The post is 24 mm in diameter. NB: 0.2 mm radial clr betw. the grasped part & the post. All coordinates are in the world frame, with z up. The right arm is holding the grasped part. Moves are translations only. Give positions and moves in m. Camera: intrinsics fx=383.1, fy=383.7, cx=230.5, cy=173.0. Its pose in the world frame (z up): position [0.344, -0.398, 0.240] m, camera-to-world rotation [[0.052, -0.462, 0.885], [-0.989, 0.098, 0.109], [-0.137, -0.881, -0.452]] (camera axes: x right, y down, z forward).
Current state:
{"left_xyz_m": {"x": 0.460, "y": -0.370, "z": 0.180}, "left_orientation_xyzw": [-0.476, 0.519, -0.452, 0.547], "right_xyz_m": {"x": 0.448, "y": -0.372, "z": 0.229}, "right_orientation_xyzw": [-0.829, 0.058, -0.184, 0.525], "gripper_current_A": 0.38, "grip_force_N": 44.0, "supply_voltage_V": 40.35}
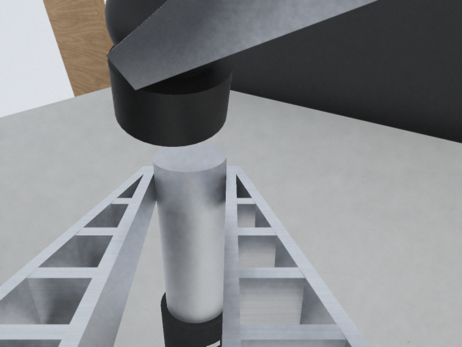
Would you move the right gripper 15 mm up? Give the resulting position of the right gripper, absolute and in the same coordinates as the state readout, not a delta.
{"x": 0.448, "y": -0.372, "z": 0.244}
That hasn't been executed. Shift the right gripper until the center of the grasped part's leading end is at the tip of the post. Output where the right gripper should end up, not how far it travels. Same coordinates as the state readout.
{"x": 0.450, "y": -0.374, "z": 0.212}
